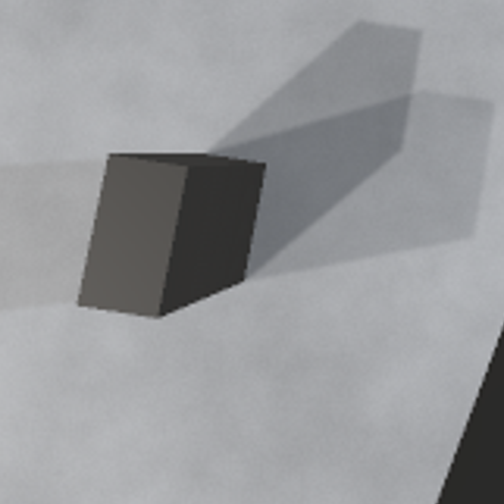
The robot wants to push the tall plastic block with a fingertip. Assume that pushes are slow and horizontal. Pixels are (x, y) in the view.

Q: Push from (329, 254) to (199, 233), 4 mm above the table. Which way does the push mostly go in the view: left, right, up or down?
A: left

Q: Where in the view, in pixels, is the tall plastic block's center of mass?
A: (183, 225)

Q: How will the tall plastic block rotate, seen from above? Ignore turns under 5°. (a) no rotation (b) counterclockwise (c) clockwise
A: c
